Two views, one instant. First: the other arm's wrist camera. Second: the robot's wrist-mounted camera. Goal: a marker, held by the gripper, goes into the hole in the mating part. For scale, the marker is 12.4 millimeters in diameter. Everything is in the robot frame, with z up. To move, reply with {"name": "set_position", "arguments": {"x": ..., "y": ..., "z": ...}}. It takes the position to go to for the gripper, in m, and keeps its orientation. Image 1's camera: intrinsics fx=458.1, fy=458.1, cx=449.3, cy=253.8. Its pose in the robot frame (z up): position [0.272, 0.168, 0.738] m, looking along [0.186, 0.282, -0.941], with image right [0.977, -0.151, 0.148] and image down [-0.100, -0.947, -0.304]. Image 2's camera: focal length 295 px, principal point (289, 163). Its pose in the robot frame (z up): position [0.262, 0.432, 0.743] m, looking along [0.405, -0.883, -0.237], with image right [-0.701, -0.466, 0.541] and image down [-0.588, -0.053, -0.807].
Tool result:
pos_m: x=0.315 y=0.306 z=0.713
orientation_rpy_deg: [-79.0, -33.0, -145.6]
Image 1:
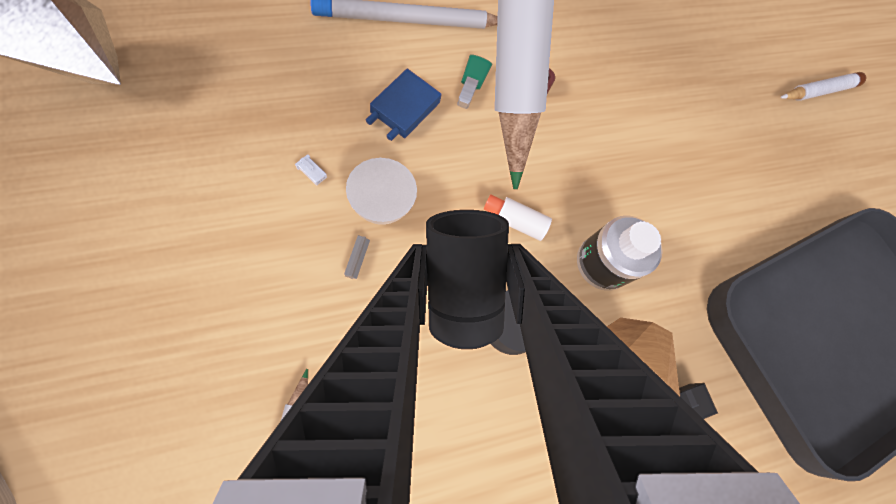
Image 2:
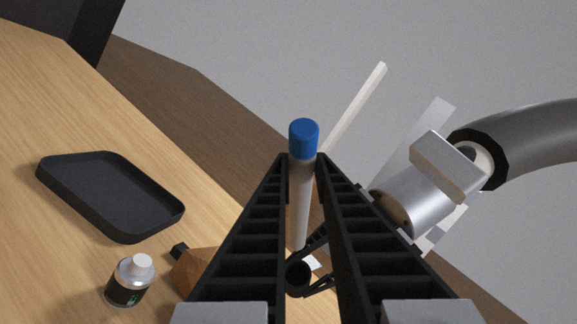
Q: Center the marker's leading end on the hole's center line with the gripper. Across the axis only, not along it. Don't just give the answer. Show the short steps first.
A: Now at x=0.315 y=0.306 z=0.713
Move by x=-0.011 y=0.006 z=-0.007
x: 0.315 - 0.011 = 0.304
y: 0.306 + 0.006 = 0.312
z: 0.713 - 0.007 = 0.706
Final answer: {"name": "set_position", "arguments": {"x": 0.304, "y": 0.312, "z": 0.706}}

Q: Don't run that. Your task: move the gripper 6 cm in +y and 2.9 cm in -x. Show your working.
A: Now at x=0.315 y=0.306 z=0.713
Move by x=-0.029 y=0.060 z=0.000
x: 0.315 - 0.029 = 0.286
y: 0.306 + 0.060 = 0.366
z: 0.713 + 0.000 = 0.713
Final answer: {"name": "set_position", "arguments": {"x": 0.286, "y": 0.366, "z": 0.713}}
